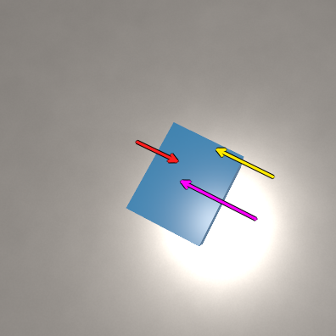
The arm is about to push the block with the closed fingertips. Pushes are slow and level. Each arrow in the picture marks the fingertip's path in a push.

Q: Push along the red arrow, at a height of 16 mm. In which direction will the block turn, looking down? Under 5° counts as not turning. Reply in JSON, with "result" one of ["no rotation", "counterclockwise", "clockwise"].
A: {"result": "clockwise"}
